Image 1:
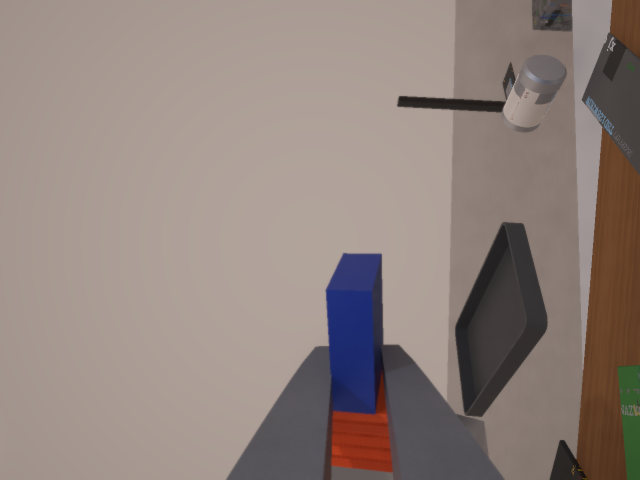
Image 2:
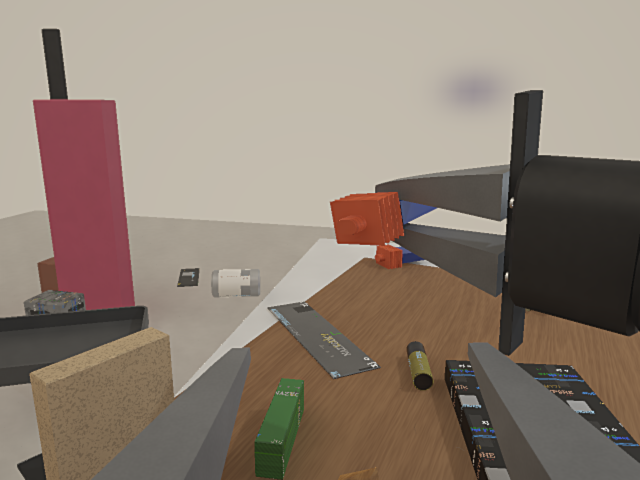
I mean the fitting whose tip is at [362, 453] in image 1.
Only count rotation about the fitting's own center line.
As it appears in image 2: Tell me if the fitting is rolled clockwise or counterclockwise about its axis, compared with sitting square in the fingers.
Counterclockwise
